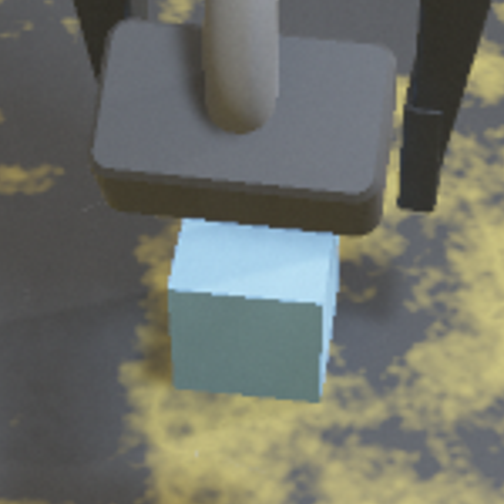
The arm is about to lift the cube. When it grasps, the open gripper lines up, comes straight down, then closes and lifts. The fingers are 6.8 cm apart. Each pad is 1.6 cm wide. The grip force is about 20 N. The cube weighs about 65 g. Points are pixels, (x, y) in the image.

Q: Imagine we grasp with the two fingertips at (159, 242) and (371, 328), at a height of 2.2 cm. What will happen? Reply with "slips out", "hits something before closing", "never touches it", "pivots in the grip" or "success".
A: success
